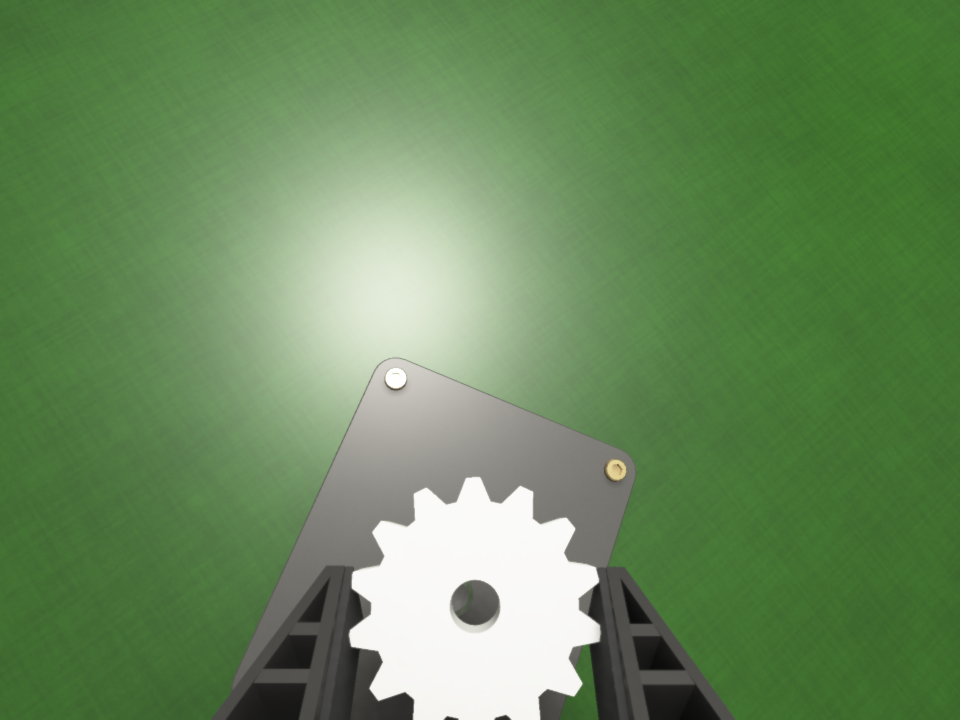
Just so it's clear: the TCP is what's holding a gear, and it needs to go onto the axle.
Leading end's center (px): (475, 600)
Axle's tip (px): (452, 595)
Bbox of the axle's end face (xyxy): [437, 579, 467, 611]
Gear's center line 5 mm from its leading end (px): (475, 603)
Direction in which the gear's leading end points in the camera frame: [-0.01, 0.23, 0.97]
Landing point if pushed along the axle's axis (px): (469, 597)
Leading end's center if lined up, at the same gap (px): (457, 598)
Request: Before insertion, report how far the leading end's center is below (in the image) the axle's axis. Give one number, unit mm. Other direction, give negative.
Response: 0.4
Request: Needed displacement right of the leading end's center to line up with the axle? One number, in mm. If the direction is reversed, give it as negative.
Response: -2.9
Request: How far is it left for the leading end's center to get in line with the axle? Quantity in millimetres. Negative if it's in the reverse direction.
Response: 2.9
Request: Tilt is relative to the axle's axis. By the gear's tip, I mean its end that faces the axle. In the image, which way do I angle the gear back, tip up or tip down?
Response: Tip down
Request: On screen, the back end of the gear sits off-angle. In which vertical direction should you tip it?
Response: Up
